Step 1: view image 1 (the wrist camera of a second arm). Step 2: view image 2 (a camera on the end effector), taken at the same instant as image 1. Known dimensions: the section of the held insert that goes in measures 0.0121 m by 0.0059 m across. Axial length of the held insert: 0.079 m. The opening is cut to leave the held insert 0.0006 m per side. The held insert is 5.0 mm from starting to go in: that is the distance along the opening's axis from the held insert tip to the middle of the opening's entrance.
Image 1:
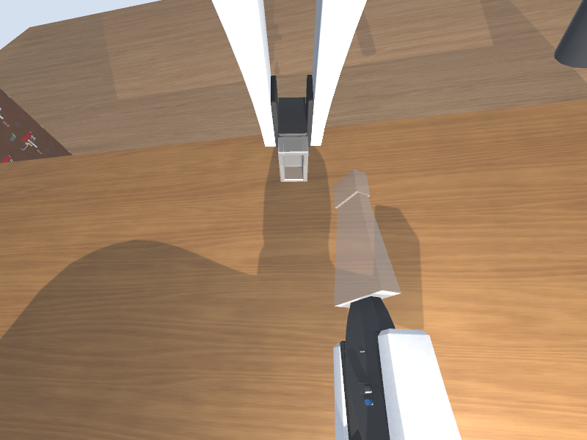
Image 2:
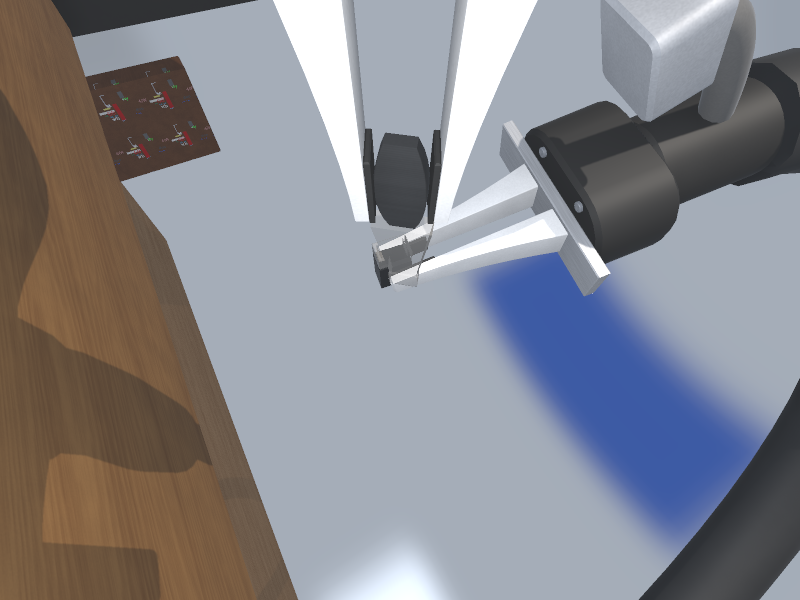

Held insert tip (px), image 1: (348, 180)
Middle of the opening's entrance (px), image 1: (293, 168)
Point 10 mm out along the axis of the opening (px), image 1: (294, 190)
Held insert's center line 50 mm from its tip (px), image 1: (368, 324)
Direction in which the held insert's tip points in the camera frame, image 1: [-0.02, -0.88, 0.48]
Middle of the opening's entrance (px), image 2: (391, 247)
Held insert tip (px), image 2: (404, 279)
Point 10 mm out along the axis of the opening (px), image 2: (391, 235)
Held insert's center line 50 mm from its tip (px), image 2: (402, 210)
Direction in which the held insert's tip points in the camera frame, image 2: [0.01, 0.39, 0.92]
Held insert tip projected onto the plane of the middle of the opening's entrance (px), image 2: (404, 284)
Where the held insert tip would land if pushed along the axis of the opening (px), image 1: (347, 169)
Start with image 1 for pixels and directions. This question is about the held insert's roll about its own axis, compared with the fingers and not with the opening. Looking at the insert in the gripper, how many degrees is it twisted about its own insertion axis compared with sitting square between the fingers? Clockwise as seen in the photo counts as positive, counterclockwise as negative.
9°
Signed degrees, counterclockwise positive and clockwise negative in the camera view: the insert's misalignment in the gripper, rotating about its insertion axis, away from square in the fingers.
-9°
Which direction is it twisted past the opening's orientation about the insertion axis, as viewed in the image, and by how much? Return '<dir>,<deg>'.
clockwise,30
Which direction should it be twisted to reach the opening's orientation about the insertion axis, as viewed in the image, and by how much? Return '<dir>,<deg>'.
counterclockwise,30
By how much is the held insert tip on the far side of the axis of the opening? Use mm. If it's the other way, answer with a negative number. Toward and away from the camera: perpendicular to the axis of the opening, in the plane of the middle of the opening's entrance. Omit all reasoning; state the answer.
3.6
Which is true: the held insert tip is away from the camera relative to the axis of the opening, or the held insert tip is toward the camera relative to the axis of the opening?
Away
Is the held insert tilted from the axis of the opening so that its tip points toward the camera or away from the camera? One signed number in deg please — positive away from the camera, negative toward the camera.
-1
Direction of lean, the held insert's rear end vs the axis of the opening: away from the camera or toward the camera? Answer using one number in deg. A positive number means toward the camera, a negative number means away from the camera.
-1
